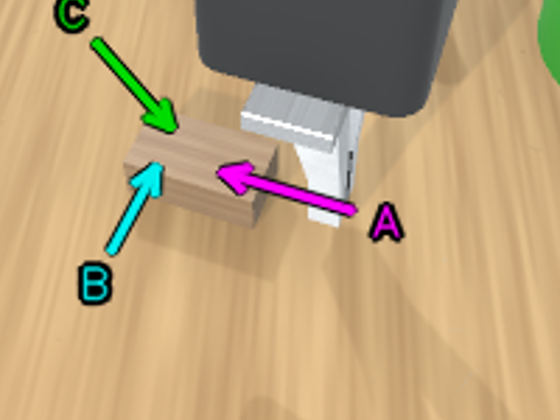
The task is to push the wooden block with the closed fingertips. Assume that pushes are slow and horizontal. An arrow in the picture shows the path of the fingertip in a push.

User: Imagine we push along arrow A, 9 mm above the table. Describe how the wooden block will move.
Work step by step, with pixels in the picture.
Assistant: The push goes from (351, 210) to (223, 172).
In the picture, it goes mostly left.
The center of mass is at (202, 167).
The push's line passes through the center of mass.
Pushing left, through the center of mass, slides it with almost no turn.
Answer: It slides along with almost no turn.
